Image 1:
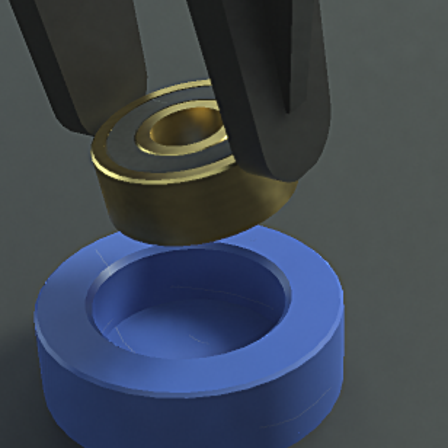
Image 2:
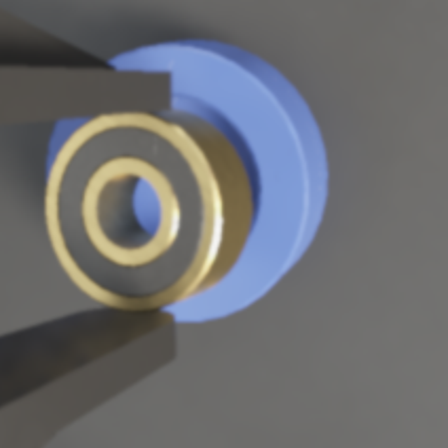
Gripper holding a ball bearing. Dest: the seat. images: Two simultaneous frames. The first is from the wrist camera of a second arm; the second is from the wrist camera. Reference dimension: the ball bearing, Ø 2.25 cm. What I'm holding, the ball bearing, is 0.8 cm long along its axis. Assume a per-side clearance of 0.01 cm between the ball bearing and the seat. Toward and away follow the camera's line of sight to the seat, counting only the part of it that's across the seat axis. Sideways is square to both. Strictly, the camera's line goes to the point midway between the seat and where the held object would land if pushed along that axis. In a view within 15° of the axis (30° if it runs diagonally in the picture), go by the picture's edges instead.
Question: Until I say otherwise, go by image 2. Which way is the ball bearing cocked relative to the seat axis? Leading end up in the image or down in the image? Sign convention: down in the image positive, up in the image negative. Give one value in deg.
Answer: 8

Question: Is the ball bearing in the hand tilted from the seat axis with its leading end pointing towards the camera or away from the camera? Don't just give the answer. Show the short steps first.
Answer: Leading end at [165, 203]
10 mm back along its center line: [120, 213]
If it were straight, that would be at [131, 221]
The difference has a component of 6.8 px away from the camera
At about 8.27 px/mm, that's 6.8 / 8.27 = 0.8 mm
Its back end leans asin(0.8 / 10) = 5° that way, so its leading end points towards the camera
So: towards

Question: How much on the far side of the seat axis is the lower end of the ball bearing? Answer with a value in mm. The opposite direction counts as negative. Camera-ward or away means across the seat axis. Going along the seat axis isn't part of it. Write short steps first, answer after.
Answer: Image 2: leading end at [165, 203], seat at [171, 185]
Image 1: leading end at [202, 188], seat at [188, 295]
Let g be the gap along the axis, d the offset away from image 2's camera, and s the offset downward in image 2
s ≈ 1.5 mm
In image 2 it looks 1.6 mm out along the axis: 0.4 g + 0.91 d - 0.01 s = 1.6
In image 1 it looks 12.1 mm out along the axis: 0.83 g - 0.54 d - 0.14 s = 12.1
Solving: g = 12.4 mm, d = -3.7 mm
So: -3.7
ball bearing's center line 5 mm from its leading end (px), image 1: [193, 151]
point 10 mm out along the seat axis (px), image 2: [141, 201]
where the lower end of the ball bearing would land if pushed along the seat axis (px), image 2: [200, 183]
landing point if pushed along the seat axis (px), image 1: [207, 278]
